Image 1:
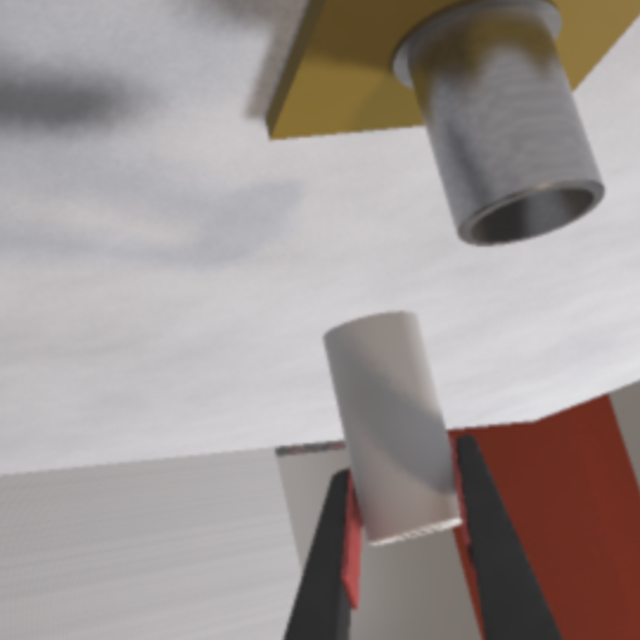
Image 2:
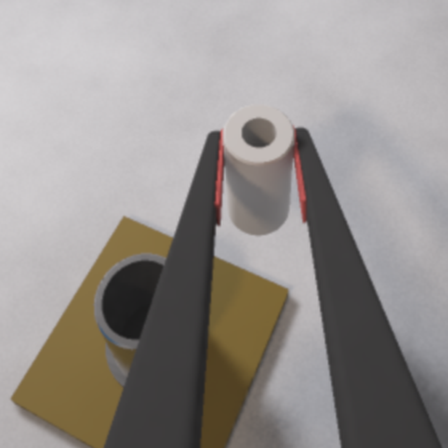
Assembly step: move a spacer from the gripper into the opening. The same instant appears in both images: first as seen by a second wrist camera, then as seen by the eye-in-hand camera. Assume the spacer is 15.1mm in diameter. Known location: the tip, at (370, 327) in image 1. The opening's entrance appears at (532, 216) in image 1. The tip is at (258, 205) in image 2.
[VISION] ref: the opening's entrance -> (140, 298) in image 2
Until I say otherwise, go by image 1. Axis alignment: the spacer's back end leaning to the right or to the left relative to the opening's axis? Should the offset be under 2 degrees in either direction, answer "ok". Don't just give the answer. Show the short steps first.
Tip at (370, 327)
30 mm back along its center line: (416, 524)
If it were straight, that would be at (420, 522)
The difference has a component of 5.0 px to the left
At about 6.89 px/mm, that's 5.0 / 6.89 = 0.7 mm
Its back end leans asin(0.7 / 30) = 1° that way, so its tip points to the right
So: ok
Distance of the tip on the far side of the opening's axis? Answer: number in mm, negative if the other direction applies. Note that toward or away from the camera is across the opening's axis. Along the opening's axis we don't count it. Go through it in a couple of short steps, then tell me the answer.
Image 1: tip at (370, 327), opening at (532, 216)
Image 2: tip at (258, 205), opening at (140, 298)
Let g be the gap along the axis, d the offset away from image 1's camera, and s the offset to the right in image 1
s ≈ -26.8 mm
In image 1 it looks 8.7 mm out along the axis: 0.95 g + 0.3 d + 0.03 s = 8.7
In image 2 it looks 7.6 mm out along the axis: 0.39 g + 0.83 d + 0.39 s = 7.6
Solving: g = 3.7 mm, d = 20.0 mm
So: 20.0
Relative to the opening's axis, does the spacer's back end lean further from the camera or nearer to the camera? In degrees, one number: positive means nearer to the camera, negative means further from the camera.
0
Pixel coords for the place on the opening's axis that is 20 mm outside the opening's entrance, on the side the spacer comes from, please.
(576, 356)
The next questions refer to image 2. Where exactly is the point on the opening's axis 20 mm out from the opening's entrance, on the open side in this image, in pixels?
(127, 260)
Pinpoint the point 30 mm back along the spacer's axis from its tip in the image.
(258, 136)
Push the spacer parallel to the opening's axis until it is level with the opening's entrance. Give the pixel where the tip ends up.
(258, 213)
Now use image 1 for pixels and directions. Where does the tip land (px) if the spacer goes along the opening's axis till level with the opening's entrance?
(364, 305)
